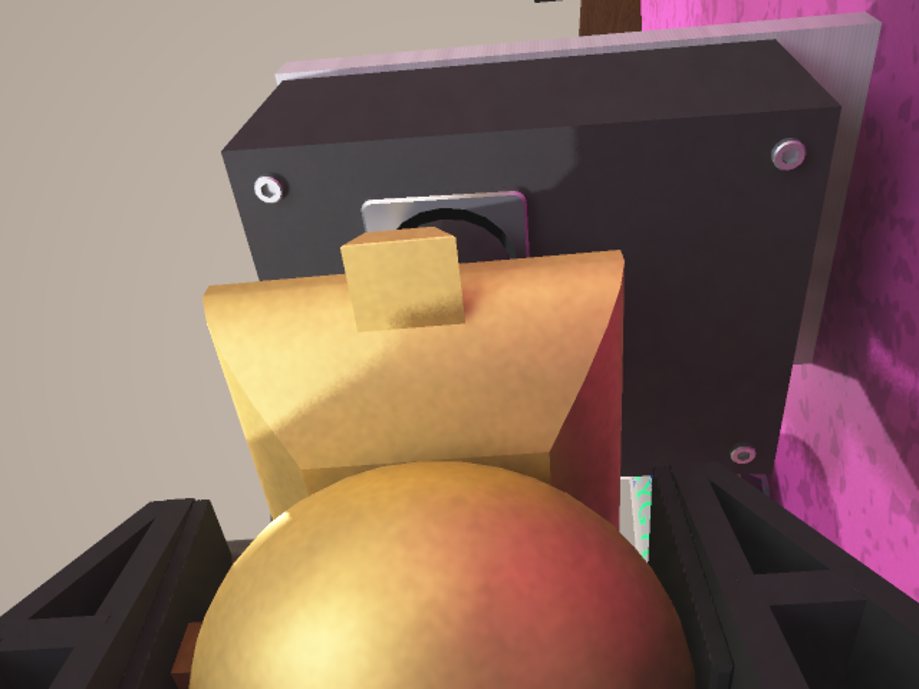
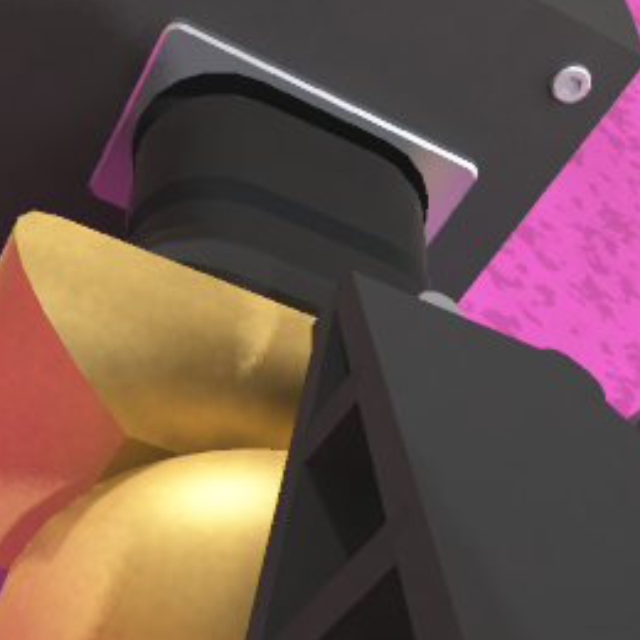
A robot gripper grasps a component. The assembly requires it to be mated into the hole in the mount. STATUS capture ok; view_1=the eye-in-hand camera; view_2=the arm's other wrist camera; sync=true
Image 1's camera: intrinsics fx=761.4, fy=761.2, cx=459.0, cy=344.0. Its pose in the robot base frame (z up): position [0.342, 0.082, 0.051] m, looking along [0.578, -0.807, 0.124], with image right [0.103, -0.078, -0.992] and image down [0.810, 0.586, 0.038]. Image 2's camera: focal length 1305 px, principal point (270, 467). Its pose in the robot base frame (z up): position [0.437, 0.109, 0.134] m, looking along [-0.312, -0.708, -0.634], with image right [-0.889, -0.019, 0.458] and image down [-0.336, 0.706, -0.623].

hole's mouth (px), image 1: (455, 310)
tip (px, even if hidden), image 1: (454, 315)
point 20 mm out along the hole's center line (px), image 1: (442, 398)
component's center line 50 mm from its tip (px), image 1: (447, 599)
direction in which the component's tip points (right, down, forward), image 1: [0.01, -0.55, 0.84]
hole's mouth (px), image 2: (281, 183)
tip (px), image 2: (281, 188)
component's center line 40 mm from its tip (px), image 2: (274, 478)
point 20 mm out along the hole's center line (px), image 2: (279, 298)
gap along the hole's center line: 1.1 mm
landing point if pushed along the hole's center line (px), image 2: (281, 183)
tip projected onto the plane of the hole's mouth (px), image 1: (455, 311)

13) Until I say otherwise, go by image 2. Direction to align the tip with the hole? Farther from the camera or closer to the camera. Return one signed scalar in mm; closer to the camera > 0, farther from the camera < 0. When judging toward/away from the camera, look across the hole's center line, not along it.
0.0

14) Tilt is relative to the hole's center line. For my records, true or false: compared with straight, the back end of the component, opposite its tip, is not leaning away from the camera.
False

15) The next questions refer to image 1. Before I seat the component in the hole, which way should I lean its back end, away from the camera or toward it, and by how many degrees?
Away from the camera, by 3 degrees.

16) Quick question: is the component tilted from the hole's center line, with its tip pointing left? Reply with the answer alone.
yes

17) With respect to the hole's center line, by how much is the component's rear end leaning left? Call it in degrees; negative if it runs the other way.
-4
